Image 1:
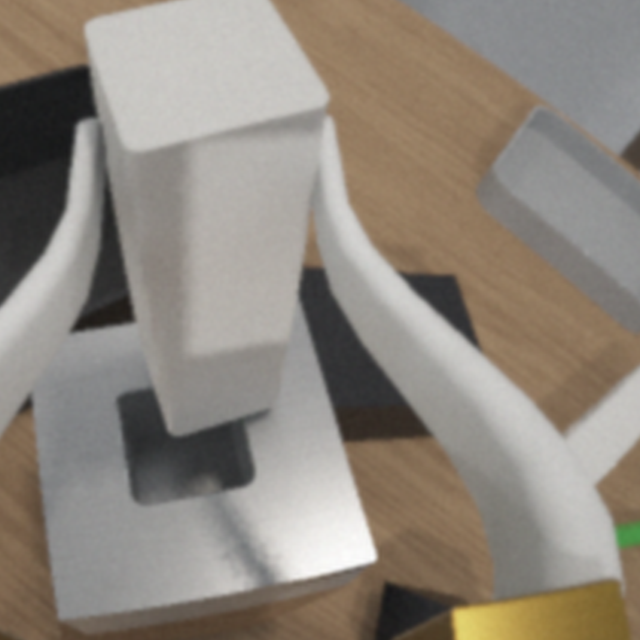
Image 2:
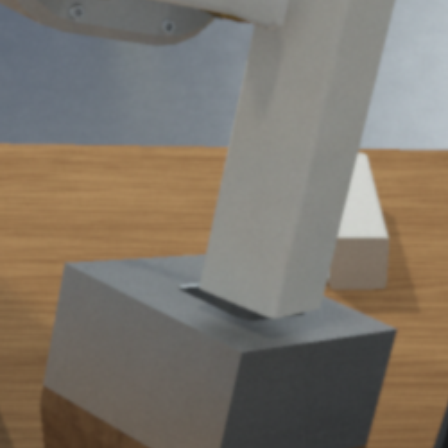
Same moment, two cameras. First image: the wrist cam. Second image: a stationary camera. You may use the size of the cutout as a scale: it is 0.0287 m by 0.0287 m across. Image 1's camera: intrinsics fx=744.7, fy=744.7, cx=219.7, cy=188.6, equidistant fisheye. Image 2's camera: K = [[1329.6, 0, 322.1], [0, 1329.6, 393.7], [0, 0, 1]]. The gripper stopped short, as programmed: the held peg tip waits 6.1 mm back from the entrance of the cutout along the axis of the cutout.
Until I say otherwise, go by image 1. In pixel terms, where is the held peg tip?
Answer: (208,372)

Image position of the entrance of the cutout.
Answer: (184,438)

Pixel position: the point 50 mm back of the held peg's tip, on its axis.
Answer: (205,256)

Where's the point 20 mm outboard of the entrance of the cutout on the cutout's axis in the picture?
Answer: (180,406)

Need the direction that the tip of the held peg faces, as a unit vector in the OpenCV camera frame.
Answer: [0.00, 0.62, 0.78]

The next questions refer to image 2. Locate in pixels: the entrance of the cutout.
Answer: (242,299)

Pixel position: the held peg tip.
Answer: (260,297)

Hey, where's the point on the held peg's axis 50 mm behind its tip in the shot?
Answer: (299,124)

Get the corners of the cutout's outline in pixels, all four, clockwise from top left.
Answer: (174,286), (240,280), (309,313), (245,320)

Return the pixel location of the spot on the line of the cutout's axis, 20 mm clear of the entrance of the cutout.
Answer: (257,235)

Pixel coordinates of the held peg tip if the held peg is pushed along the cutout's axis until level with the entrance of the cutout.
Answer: (255,317)

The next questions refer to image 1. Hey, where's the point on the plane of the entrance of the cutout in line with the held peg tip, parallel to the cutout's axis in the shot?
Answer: (208,382)

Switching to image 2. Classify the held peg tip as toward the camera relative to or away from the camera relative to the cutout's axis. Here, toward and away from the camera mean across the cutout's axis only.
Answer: Toward

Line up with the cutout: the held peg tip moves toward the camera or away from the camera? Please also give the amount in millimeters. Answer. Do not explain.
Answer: Away, 14.9 mm

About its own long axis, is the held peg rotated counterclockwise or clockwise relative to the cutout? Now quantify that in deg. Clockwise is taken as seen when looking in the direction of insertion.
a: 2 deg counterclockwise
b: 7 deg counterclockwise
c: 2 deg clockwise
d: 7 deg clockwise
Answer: b

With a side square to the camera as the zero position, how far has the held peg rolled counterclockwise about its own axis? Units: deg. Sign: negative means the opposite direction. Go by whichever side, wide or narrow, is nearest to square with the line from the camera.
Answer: -31

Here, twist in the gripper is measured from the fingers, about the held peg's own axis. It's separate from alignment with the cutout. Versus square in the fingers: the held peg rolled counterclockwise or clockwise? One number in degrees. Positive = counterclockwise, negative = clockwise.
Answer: 17

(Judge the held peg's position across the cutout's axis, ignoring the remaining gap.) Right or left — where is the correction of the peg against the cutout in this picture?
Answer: Left
